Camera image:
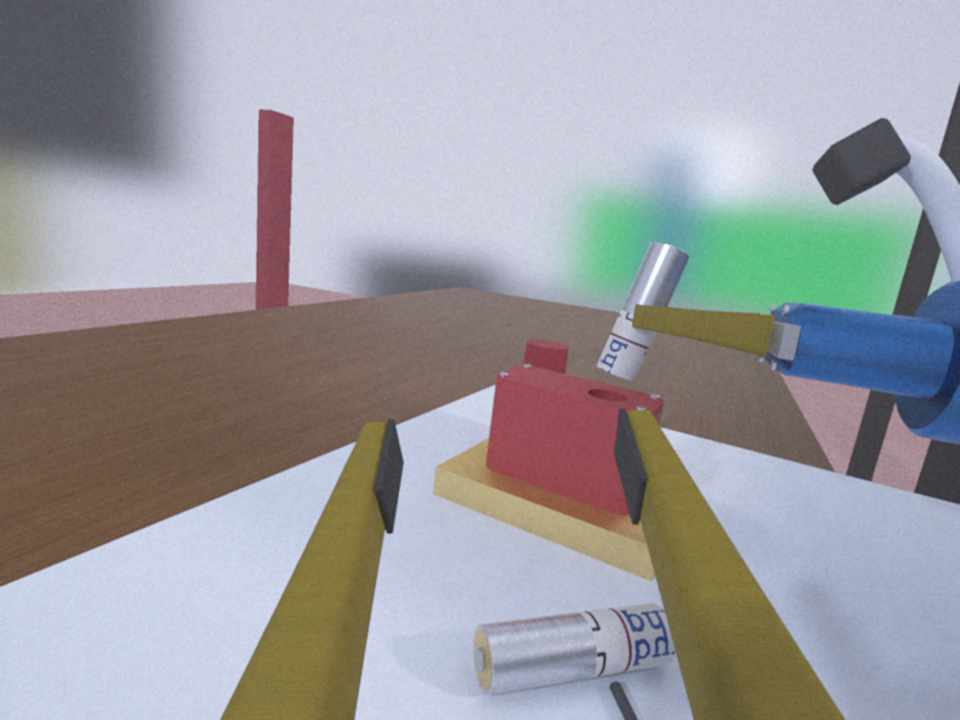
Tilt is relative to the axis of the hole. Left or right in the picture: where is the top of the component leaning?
Right
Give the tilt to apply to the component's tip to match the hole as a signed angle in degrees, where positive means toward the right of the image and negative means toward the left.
+14°
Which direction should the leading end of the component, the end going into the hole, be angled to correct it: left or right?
right
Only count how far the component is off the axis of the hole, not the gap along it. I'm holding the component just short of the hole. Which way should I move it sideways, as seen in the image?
Left.
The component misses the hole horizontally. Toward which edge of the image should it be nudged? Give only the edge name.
left
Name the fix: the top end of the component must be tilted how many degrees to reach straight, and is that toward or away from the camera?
8 degrees toward the camera
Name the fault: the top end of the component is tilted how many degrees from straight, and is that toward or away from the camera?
8 degrees away from the camera
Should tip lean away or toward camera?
away
